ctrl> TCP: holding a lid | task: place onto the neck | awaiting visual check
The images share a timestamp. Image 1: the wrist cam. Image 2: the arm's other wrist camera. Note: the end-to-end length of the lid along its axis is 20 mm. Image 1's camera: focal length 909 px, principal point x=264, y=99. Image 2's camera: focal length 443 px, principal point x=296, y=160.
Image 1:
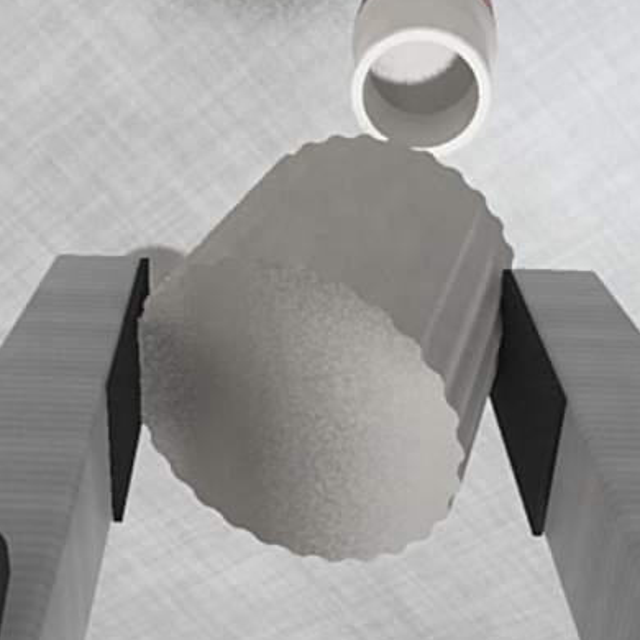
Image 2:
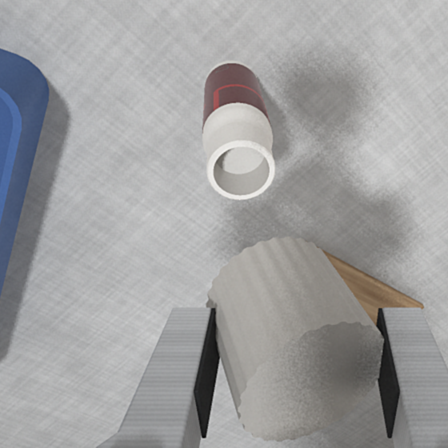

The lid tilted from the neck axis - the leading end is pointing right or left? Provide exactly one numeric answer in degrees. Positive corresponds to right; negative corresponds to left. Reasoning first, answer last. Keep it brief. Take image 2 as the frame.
Leading end at x=270, y=290
20 mm back along its center line: x=315, y=381
If it were straight, that would be at x=286, y=390
The difference has a component of 30.6 px right
At about 6.83 px/mm, that's 30.6 / 6.83 = 4.5 mm
Its rear end leans asin(4.5 / 20) = 13° that way, so its leading end points left
Final answer: -13
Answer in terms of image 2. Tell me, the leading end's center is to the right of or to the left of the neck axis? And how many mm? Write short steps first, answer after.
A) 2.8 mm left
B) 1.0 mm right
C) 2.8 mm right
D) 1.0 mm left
Leading end at x=270, y=290, neck at x=241, y=171
Gap along the axis ≈ 43.1 mm
Pushed straight on, it lands at x=252, y=174
Its miss has a component of 10.6 px right
Scale that way ≈ 3.76 px/mm
Offset = 10.6 / 3.76 = 2.8 mm
Final answer: C
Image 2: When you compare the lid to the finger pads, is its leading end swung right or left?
left
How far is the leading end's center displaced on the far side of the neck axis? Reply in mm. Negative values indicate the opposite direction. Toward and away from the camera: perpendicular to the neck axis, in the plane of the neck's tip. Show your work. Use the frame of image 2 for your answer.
Image 2: leading end at x=270, y=290, neck at x=241, y=171
Image 1: leading end at x=373, y=263, neck at x=419, y=95
Let g be the gap along the axis, d the offset away from image 2's camera, and s the offset to the right in image 2
s ≈ 2.8 mm
In image 2 it looks 22.4 mm out along the axis: 0.5 g + 0.87 d - 0.02 s = 22.4
In image 1 it looks 14.6 mm out along the axis: 0.36 g - 0.93 d + 0.04 s = 14.6
Solving: g = 43.0 mm, d = 1.1 mm
Final answer: +1.1
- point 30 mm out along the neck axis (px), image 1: x=412, y=205
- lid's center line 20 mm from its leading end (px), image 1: x=285, y=412
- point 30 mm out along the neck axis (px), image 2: x=249, y=242
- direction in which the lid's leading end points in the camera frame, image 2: [-0.38, -0.44, 0.82]
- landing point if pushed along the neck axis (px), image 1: x=397, y=86
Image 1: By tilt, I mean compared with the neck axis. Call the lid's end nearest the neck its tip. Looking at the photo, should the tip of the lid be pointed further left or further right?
It should be pointed further left.
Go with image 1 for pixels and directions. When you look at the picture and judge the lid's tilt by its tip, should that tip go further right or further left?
The tip should go further left.
